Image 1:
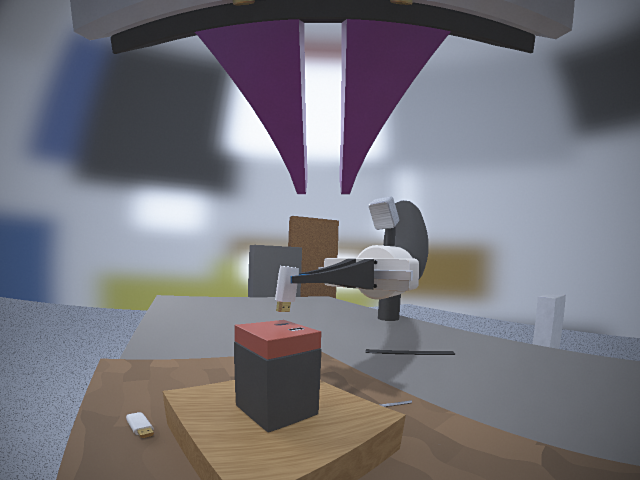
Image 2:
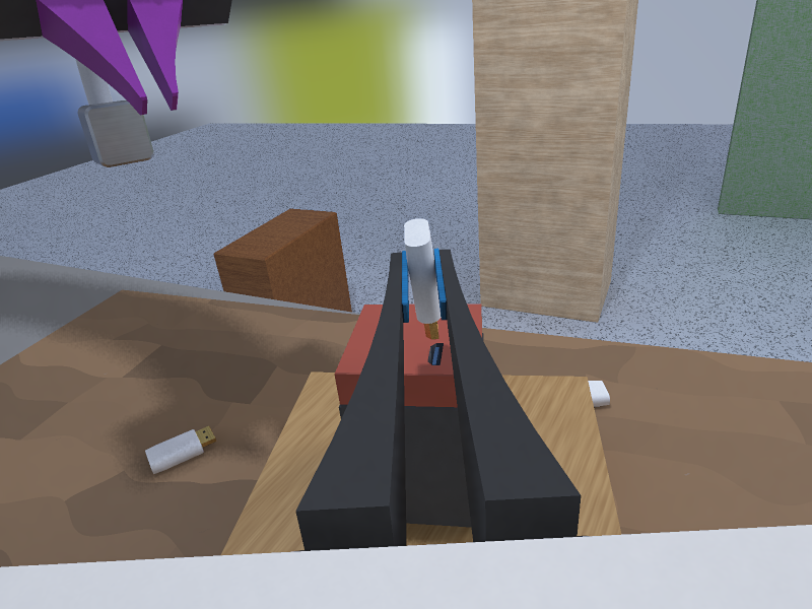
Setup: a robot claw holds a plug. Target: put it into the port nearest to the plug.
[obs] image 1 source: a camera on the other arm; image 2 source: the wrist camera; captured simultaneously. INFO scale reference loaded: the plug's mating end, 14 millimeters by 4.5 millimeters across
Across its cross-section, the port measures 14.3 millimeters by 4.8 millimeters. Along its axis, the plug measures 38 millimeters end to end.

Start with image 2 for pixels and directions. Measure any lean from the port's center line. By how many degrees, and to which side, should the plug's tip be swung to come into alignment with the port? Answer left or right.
4 degrees, left
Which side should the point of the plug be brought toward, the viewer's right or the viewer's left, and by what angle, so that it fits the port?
The viewer's left, 4°
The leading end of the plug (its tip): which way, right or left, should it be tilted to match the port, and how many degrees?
Left, 4°
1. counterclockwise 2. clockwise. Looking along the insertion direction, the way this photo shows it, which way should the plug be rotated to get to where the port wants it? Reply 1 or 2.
2
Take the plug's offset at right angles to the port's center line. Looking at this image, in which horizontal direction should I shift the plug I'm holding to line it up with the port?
To the right.
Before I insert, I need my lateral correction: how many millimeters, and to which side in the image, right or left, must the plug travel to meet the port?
0.6 mm, right
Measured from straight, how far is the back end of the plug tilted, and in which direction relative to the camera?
5°, toward the camera
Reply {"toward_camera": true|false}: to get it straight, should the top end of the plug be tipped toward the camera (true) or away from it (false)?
{"toward_camera": false}
